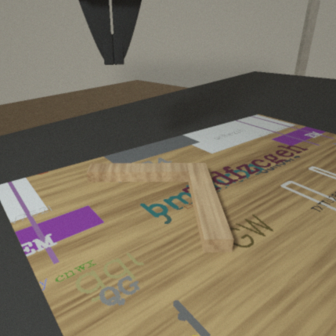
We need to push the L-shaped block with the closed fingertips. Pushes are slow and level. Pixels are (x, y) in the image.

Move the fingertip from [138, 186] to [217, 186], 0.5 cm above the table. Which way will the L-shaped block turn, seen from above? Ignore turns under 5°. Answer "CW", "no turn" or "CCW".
no turn

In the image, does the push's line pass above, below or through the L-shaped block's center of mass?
Through it

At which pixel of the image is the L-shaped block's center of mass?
[171, 185]
